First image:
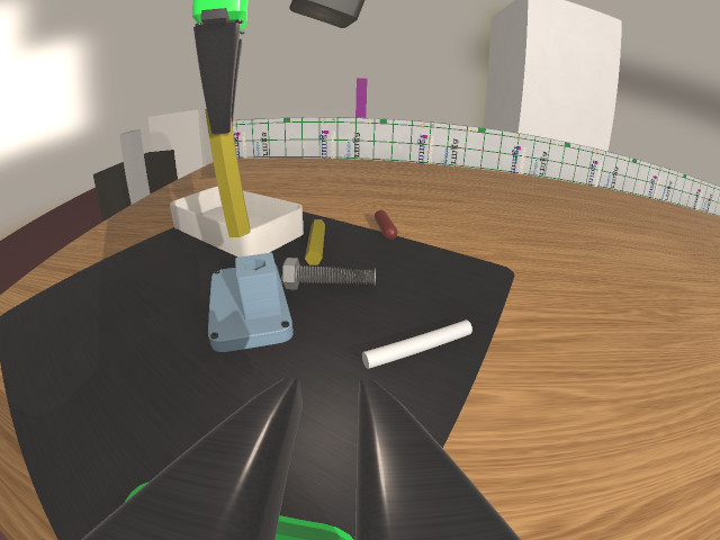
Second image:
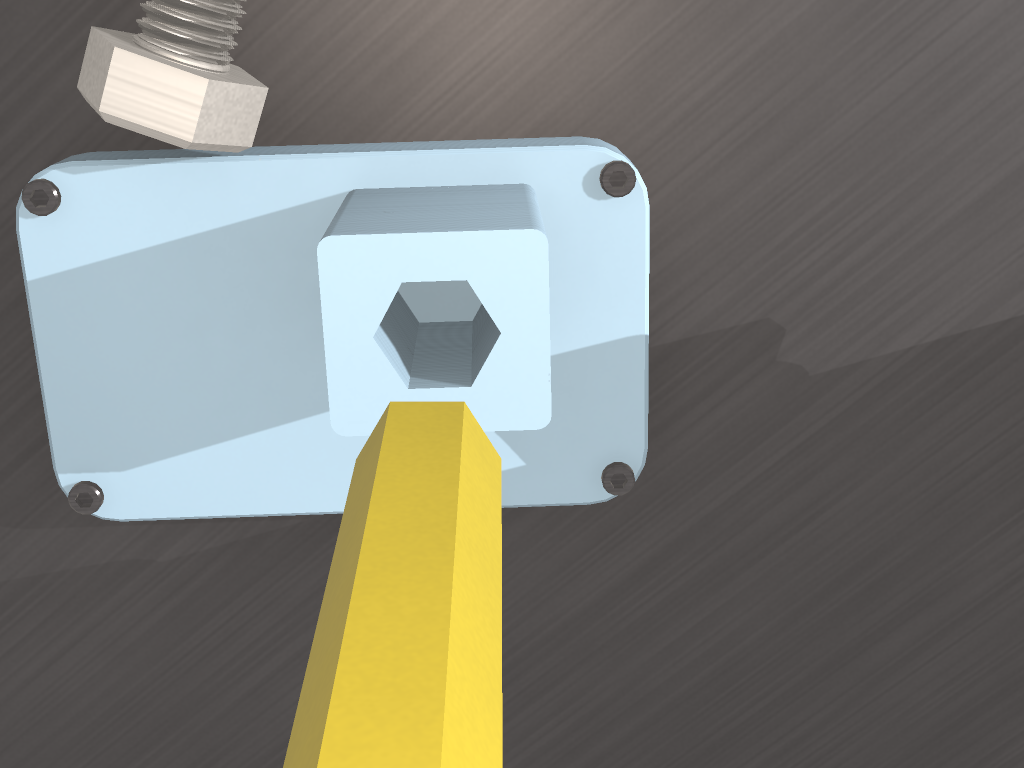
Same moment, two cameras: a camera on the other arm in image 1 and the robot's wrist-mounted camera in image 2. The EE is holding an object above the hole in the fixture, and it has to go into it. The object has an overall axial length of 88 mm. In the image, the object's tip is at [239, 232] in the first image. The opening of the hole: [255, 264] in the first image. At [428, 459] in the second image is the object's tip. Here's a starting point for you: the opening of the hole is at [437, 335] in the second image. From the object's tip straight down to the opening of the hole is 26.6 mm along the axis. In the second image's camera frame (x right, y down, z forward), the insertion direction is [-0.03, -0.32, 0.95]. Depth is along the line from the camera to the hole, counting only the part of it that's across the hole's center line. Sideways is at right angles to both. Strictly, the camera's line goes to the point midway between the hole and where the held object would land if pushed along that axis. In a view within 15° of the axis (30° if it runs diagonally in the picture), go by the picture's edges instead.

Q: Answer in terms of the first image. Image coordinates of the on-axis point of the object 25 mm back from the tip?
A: [232, 199]
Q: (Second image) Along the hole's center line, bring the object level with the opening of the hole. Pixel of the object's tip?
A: [435, 388]
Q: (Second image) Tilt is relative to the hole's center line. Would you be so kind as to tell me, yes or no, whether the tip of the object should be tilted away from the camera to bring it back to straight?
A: Yes
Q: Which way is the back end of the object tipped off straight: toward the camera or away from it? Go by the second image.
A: The back end is tipped away from the camera.
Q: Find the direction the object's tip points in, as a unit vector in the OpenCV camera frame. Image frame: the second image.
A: [-0.01, -0.39, 0.92]
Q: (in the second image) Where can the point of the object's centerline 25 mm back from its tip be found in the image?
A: [416, 566]
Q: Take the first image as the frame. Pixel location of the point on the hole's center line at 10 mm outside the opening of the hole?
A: [253, 252]
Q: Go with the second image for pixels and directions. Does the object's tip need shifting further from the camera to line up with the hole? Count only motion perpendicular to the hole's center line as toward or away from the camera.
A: no
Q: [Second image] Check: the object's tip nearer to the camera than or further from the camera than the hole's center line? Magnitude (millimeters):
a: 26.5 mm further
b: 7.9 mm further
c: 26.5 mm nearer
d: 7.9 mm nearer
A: b
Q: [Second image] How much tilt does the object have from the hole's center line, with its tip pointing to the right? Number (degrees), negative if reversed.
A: 0
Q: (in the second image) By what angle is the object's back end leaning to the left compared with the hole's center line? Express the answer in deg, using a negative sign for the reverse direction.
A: 0
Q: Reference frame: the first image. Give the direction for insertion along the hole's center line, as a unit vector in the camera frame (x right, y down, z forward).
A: [-0.03, 0.88, 0.48]
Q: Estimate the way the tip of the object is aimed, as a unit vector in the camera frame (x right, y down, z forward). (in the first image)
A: [0.05, 0.87, 0.49]
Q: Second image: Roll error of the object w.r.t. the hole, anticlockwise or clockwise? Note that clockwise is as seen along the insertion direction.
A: clockwise
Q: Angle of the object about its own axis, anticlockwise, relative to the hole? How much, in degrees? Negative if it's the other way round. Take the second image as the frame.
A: -2
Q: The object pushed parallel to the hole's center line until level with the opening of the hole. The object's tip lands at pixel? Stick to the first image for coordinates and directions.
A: [244, 265]
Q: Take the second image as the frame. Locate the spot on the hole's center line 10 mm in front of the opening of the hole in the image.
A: [434, 356]
